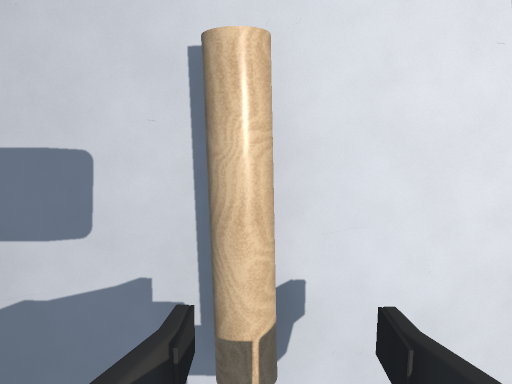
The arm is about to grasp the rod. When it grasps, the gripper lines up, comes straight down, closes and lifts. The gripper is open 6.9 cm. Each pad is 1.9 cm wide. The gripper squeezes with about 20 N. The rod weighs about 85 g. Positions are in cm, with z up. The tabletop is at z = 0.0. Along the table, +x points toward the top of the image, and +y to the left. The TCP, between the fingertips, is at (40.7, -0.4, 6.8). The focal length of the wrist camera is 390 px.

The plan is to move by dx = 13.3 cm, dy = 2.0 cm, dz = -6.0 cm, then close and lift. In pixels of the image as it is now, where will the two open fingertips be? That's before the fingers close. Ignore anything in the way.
(167, 10) and (310, 11)

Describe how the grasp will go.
The fingers miss it, and close on air.

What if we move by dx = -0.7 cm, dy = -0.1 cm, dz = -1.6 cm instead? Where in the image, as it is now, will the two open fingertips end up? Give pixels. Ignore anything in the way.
(203, 324) and (365, 326)

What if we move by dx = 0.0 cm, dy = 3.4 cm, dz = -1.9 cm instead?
(123, 305) and (283, 307)

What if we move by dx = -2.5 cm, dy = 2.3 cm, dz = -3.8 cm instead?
(161, 338) and (303, 339)
